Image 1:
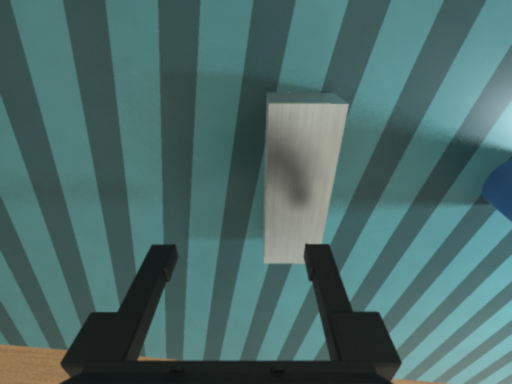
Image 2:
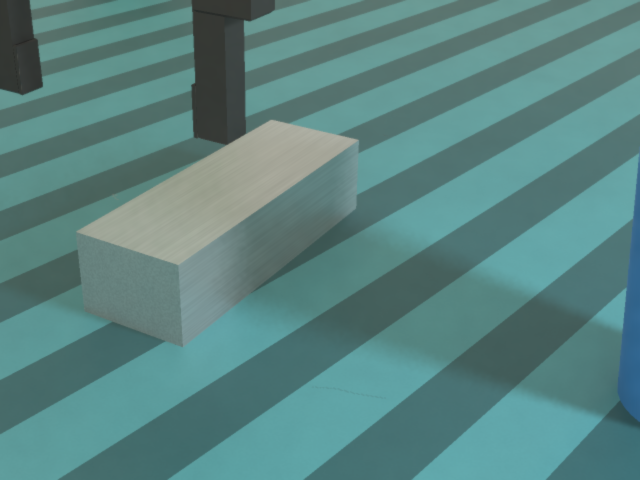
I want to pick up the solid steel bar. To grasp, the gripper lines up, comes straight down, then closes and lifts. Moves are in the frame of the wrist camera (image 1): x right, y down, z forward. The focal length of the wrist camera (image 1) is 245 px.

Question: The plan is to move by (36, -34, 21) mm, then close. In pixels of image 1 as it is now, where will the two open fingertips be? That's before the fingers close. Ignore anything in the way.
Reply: (237, 195) and (348, 195)

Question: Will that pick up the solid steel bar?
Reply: Yes.

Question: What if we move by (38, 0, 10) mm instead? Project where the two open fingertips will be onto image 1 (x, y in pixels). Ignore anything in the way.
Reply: (239, 246) and (358, 246)

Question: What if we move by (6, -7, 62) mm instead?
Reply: (206, 225) and (297, 225)

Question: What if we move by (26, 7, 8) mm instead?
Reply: (221, 257) and (341, 257)

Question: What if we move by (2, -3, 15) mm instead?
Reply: (187, 241) and (303, 241)

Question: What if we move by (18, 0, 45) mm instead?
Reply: (218, 236) and (316, 236)

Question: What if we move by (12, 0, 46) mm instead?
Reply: (209, 236) and (307, 236)

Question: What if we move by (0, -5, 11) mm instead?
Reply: (182, 239) and (301, 238)
